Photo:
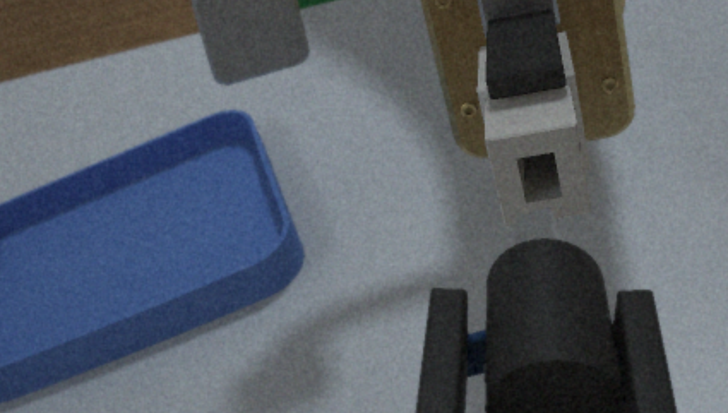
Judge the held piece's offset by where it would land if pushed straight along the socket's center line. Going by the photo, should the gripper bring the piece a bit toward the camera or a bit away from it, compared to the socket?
A bit toward the camera, 1.8 mm.
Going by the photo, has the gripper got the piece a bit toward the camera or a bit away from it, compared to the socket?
A bit away from the camera, 1.8 mm.
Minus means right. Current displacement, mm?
0.6 mm
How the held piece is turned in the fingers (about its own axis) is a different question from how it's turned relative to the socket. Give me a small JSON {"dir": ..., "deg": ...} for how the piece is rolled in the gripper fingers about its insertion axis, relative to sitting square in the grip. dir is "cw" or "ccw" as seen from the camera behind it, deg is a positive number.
{"dir": "ccw", "deg": 21.0}
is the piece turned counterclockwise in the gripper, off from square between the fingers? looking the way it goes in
yes
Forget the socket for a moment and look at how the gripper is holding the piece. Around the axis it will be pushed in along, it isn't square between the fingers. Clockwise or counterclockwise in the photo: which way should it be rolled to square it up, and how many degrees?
clockwise, 21.0 degrees
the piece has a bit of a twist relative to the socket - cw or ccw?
ccw
